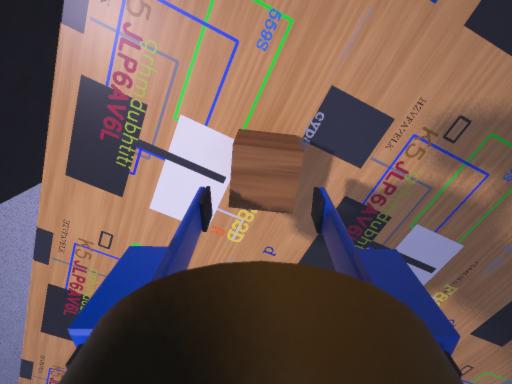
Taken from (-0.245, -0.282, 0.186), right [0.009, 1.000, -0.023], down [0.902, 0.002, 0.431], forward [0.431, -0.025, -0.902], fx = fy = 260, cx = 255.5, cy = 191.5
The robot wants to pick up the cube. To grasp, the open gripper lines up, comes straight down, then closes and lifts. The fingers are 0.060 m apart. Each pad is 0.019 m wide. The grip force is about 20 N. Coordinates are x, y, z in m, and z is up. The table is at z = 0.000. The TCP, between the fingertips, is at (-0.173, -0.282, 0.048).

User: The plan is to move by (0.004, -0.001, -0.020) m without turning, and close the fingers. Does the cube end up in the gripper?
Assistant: Yes

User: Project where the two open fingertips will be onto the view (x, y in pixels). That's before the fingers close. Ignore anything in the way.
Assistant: (216, 192) and (305, 193)

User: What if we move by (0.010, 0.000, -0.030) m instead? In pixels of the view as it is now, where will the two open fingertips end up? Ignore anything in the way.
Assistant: (220, 193) and (303, 194)

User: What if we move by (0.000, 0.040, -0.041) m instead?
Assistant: (275, 174) and (357, 175)

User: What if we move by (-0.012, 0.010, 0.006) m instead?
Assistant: (225, 186) and (334, 187)
